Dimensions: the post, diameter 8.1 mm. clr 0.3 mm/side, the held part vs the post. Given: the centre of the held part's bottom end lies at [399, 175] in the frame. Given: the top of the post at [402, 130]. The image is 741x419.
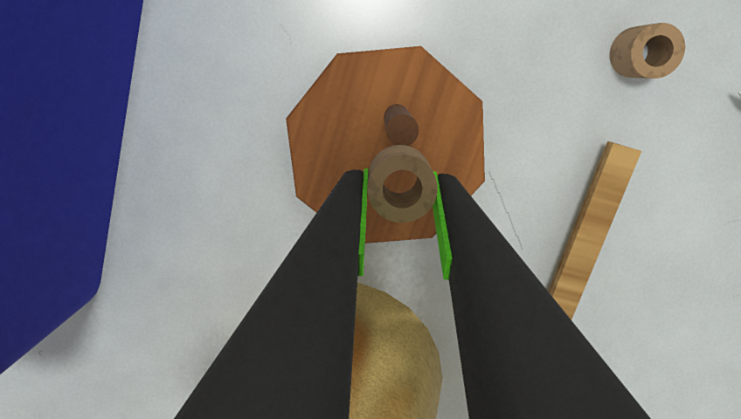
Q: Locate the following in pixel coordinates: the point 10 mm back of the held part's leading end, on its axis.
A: [401, 185]
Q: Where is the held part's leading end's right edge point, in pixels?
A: [430, 175]
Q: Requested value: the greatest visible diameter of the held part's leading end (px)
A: 62 px
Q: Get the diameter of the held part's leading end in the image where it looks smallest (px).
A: 60 px
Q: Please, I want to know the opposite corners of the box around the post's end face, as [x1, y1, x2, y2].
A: [386, 114, 418, 146]
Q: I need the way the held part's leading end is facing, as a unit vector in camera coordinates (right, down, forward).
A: [0.00, -0.26, 0.96]
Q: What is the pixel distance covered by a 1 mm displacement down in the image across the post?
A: 4.1
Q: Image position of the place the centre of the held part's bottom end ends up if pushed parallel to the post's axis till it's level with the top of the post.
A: [398, 171]
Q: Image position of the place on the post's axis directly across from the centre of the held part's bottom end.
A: [403, 133]
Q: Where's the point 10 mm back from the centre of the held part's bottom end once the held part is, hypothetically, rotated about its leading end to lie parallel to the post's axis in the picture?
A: [401, 185]
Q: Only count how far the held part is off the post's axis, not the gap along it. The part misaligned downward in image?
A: Yes
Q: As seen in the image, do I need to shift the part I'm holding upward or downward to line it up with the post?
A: upward
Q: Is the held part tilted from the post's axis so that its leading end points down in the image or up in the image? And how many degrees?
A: 0 deg
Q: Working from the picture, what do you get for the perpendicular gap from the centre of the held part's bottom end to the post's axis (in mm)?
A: 10.3 mm
